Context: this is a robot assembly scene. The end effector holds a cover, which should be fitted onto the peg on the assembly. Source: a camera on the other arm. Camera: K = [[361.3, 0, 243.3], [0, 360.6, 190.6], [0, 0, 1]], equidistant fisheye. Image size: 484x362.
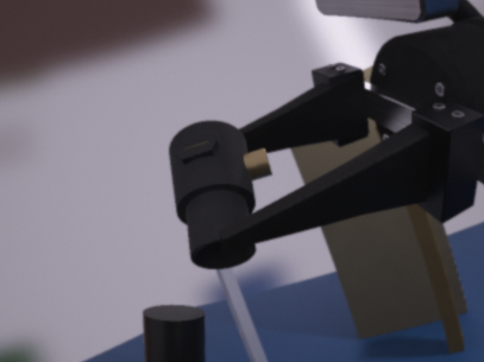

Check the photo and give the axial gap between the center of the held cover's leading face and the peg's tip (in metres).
0.013 m
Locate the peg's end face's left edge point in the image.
[142, 310]
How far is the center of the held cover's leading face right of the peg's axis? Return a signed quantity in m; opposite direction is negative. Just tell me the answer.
0.014
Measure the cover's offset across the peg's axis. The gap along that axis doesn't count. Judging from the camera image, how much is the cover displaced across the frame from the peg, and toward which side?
14 mm toward the right
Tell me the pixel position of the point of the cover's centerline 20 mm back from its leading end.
[215, 202]
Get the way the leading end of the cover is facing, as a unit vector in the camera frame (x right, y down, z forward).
[0.17, 0.79, -0.59]
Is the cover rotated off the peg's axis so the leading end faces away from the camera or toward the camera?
toward
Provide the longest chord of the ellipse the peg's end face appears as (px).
63 px
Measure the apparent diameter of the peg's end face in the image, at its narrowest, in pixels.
16 px
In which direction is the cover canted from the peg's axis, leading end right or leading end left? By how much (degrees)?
right, 7 degrees
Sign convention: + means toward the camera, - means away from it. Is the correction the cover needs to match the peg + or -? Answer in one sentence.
The correction is +.
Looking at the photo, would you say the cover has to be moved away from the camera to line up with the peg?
No
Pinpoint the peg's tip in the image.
[173, 312]
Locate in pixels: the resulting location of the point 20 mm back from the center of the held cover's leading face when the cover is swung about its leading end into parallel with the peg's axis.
[224, 189]
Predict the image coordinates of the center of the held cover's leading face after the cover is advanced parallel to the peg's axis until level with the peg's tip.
[223, 297]
